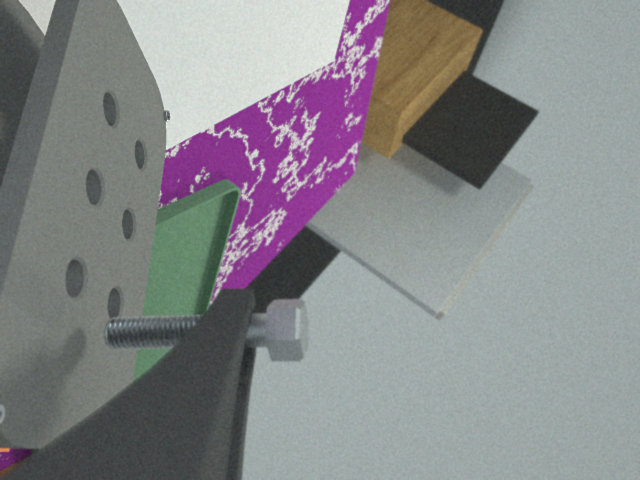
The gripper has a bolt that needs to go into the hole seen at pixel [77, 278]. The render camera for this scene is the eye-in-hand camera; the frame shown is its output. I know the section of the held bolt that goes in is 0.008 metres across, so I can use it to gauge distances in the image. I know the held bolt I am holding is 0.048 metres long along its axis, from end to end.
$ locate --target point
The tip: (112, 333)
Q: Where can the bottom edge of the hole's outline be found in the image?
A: (76, 297)
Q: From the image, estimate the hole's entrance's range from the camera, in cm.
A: 12.9 cm
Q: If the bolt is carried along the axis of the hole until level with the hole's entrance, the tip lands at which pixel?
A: (84, 333)
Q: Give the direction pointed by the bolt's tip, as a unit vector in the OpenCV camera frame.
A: [-0.99, 0.05, 0.16]
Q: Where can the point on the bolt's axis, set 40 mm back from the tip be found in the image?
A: (272, 330)
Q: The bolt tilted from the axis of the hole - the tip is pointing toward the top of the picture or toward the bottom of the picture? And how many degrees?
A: Down, 1°
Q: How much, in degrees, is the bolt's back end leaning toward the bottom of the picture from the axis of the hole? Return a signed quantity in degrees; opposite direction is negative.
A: -1
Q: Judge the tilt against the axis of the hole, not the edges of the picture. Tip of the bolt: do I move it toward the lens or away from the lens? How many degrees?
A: Toward the lens, 8°
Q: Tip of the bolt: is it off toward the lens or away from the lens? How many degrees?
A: Away from the lens, 8°
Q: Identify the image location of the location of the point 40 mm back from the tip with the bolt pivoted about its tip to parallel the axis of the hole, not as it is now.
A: (276, 332)
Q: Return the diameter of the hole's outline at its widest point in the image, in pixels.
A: 38 px
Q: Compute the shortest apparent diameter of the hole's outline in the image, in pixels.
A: 20 px
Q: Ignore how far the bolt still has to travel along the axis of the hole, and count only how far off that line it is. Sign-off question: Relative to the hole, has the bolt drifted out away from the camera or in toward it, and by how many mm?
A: Out away from the camera, 5 mm
